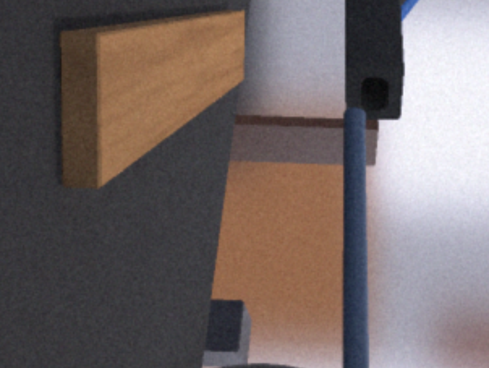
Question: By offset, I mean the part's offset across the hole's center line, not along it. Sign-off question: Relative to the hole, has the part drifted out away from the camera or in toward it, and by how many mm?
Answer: In toward the camera, 2.7 mm
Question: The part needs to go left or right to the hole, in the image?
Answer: Right
